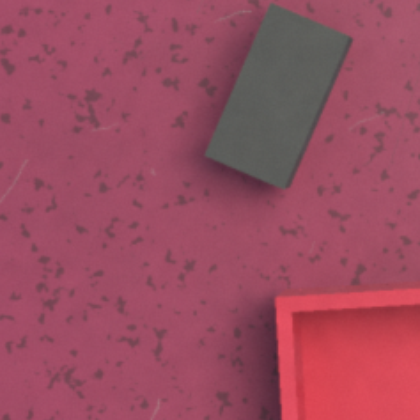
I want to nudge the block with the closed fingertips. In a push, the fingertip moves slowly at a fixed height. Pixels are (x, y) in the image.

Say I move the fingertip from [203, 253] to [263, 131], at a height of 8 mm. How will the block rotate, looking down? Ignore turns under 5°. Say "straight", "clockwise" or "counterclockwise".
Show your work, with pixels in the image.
In the image, it goes mostly up.
The center of mass is at [280, 96].
The push's line passes through the center of mass.
Pushing up, through the center of mass, slides it with almost no turn.
Answer: straight
